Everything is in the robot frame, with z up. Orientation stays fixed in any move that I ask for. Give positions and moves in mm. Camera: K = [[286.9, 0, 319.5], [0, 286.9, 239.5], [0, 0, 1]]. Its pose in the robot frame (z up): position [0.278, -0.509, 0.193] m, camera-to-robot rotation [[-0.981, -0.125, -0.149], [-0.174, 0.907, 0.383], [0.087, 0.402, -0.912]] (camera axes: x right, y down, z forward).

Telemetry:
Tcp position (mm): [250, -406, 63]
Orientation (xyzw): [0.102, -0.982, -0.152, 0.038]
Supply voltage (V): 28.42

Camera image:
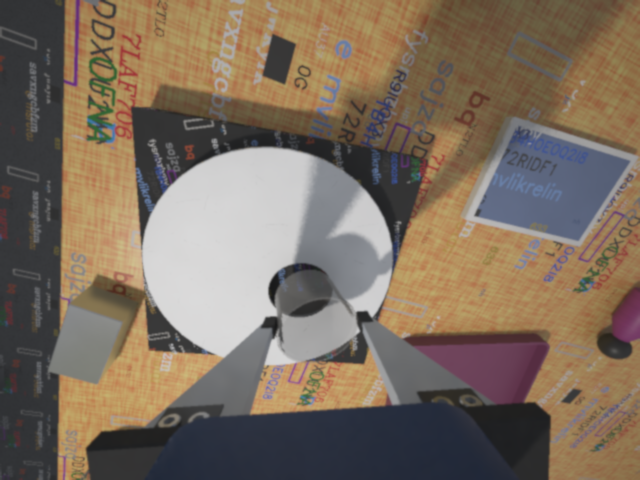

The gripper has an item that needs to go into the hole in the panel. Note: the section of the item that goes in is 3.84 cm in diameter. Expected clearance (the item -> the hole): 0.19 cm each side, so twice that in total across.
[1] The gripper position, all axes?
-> [250, -406, 63]
